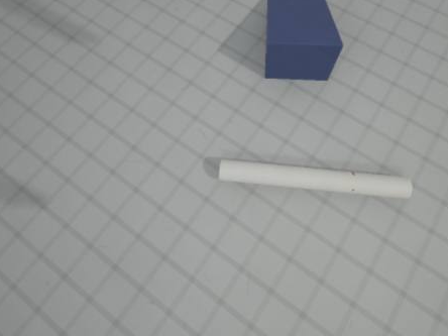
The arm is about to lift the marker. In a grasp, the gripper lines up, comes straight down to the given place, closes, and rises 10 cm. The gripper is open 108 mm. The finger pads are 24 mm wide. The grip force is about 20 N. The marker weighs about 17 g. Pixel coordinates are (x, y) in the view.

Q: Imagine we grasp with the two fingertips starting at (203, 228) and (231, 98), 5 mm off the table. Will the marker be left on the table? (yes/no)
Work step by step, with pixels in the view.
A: Way in: clear.
The fingers overlap it by 11 mm from their tips.
Width at the pads: 16 mm
Once gripped, the pads press on it head-on.
Weight: about 17 g
Center of mass: (311, 178), 67 mm horizontally from the middle of where it's gripped
The pads can hold that.
Answer: no
